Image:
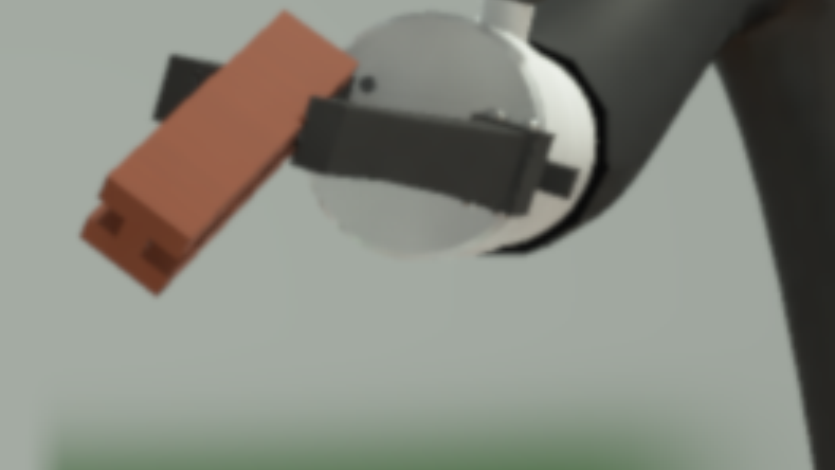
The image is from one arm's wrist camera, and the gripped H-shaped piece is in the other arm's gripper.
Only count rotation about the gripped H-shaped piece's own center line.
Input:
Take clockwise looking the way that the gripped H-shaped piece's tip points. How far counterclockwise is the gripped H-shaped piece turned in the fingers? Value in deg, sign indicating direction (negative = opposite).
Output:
24
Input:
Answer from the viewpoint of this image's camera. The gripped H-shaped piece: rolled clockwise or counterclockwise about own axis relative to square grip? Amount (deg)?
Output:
24° clockwise
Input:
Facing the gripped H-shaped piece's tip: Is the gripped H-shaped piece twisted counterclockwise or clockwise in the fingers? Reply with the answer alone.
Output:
Clockwise
